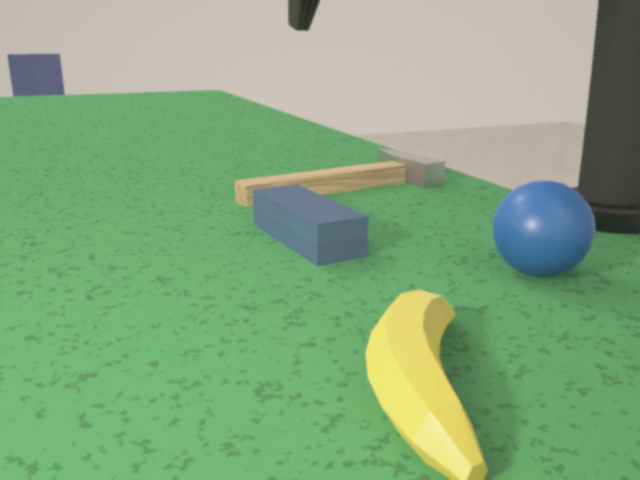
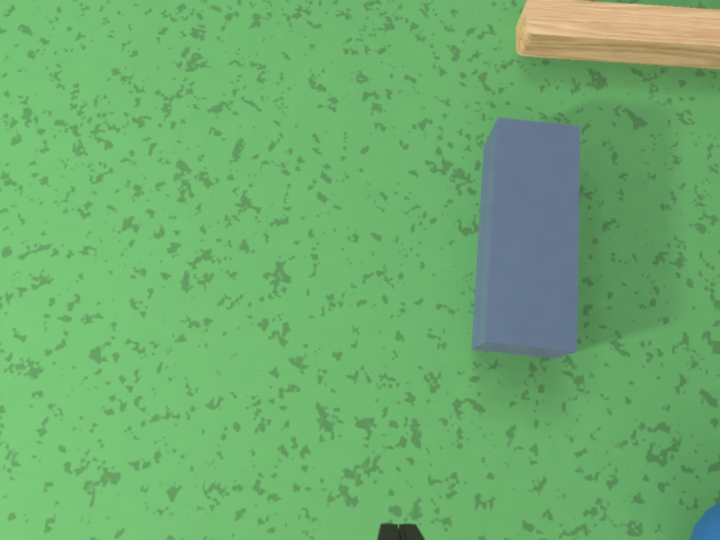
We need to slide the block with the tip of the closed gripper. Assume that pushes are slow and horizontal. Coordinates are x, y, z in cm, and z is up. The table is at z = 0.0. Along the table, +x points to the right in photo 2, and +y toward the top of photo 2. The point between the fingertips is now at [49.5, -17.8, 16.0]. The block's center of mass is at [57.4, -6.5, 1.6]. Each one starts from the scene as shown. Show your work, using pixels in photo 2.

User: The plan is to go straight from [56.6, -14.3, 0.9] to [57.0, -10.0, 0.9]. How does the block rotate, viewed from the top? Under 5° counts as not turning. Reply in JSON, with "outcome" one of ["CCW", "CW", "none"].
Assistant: Center of mass: [525, 238]
Path: [517, 394] to [519, 308]
The line of the push goes through the center of mass.
That leaves almost no lever to turn it.
Answer: {"outcome": "none"}

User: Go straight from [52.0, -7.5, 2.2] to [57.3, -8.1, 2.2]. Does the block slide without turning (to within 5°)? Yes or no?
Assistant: Center of mass: [525, 238]
Path: [422, 253] to [530, 265]
Looking along the push, its line passes 1.6 cm right of the center of mass.
Pushing on the right turns it counterclockwise.
Answer: No

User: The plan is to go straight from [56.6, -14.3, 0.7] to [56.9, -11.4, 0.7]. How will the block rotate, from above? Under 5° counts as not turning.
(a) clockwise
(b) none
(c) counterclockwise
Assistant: Center of mass: [525, 238]
Path: [514, 395] to [517, 335]
The line of the push goes through the center of mass.
That leaves almost no lever to turn it.
Answer: b
